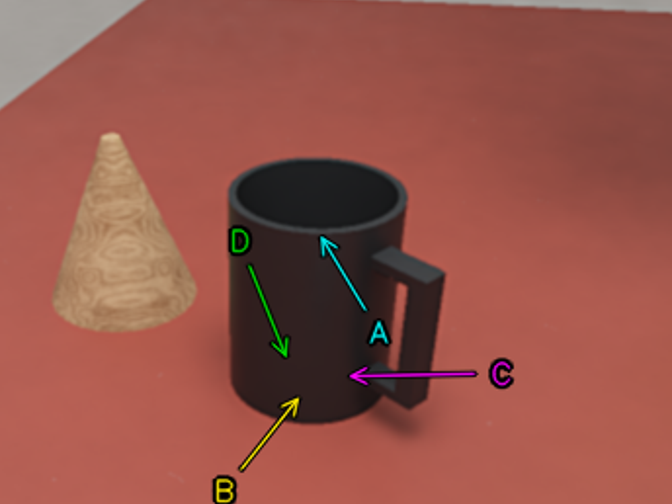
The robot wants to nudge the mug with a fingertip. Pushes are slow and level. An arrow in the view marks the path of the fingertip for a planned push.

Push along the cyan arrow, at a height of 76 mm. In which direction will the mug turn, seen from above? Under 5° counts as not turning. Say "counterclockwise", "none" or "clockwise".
none
